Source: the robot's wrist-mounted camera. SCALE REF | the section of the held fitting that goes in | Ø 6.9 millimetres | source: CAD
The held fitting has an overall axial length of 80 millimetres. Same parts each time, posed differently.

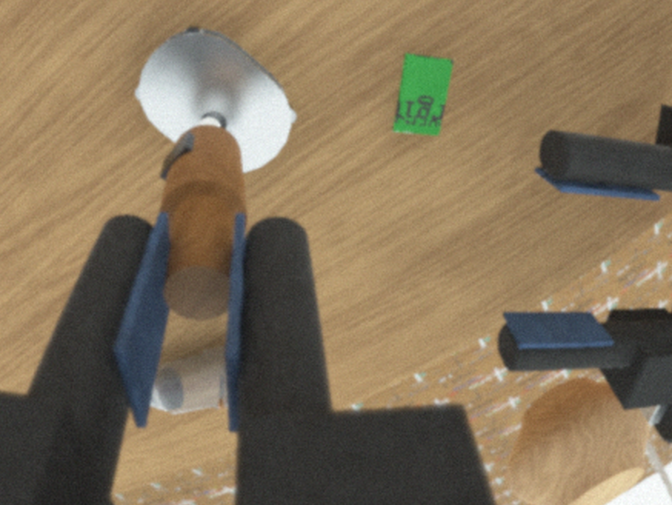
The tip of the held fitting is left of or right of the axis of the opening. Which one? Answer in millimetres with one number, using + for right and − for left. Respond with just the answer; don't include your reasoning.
-1.1
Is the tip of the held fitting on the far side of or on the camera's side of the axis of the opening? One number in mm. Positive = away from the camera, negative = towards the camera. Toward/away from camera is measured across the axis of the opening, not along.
0.7
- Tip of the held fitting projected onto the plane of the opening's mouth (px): (209, 125)
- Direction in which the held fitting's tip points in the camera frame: [-0.08, -0.52, 0.85]

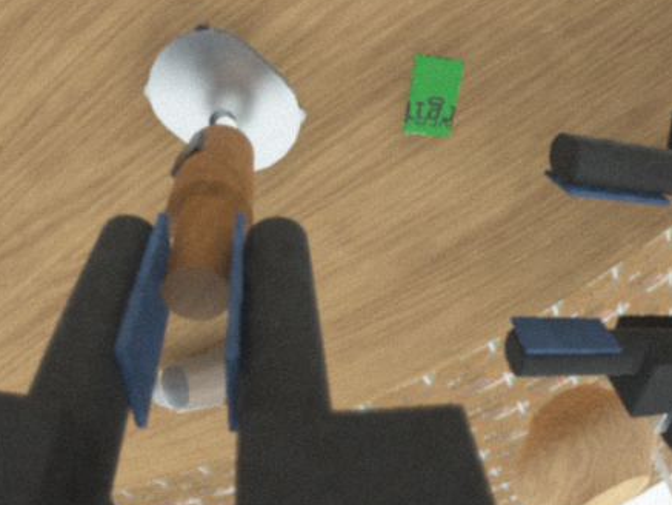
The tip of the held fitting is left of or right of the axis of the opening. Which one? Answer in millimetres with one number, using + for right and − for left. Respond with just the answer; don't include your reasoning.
1.3
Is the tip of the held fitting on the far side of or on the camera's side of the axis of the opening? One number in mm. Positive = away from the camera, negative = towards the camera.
0.6
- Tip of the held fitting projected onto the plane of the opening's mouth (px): (225, 125)
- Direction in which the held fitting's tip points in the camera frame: [-0.01, -0.53, 0.85]

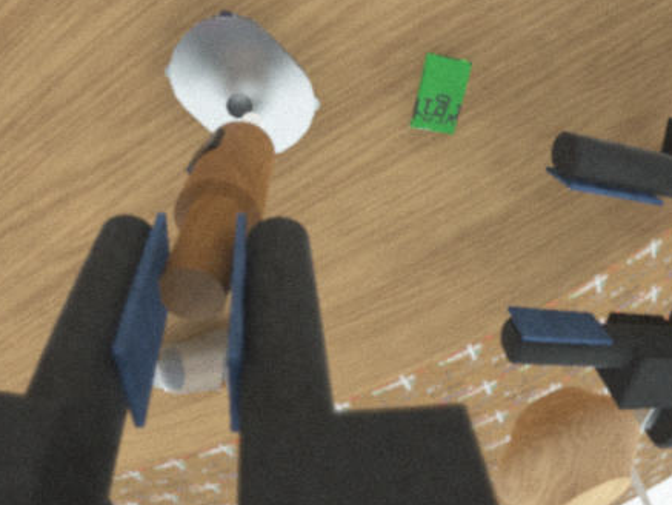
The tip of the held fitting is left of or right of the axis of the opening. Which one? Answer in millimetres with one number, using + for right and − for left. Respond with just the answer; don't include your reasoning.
4.4
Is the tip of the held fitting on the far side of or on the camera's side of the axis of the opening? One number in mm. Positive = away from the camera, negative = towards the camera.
2.1
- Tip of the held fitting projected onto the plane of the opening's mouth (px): (252, 113)
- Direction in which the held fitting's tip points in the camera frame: [0.11, -0.54, 0.83]
